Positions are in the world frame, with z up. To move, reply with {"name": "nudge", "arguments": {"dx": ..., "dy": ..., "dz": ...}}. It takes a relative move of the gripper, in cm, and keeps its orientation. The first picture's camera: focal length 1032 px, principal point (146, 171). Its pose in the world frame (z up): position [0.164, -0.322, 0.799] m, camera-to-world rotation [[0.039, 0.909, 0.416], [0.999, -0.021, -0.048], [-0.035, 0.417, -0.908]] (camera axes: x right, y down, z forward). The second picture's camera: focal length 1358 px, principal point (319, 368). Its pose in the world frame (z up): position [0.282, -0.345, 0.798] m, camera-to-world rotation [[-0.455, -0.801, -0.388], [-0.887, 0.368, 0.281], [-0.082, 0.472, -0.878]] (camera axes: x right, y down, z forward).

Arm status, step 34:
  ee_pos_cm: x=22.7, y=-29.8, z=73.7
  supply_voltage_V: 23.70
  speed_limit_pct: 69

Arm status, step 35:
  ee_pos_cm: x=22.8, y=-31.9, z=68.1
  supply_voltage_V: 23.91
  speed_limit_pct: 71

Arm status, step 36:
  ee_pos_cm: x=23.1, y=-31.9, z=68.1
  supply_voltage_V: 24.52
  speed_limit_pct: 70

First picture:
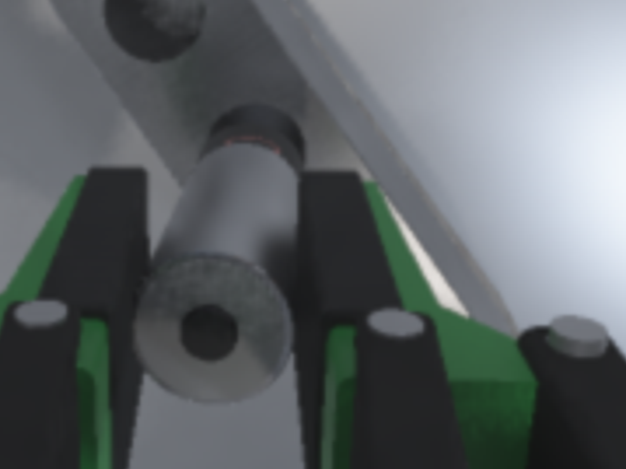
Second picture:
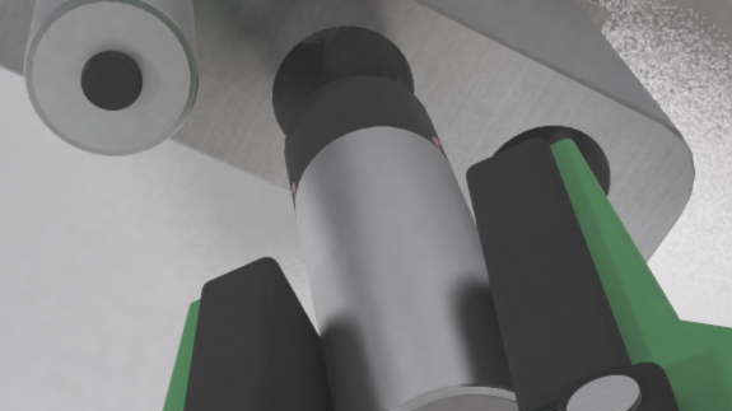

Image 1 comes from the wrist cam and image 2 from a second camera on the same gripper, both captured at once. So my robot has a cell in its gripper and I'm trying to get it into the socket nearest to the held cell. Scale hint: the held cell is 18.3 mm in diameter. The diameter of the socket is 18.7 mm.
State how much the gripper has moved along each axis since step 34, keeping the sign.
x=0.4, y=-2.1, z=-5.6
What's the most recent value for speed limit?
70%
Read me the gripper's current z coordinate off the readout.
68.1
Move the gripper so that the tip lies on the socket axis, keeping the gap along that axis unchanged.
{"name": "nudge", "arguments": {"dx": 0.0, "dy": 0.0, "dz": 0.0}}
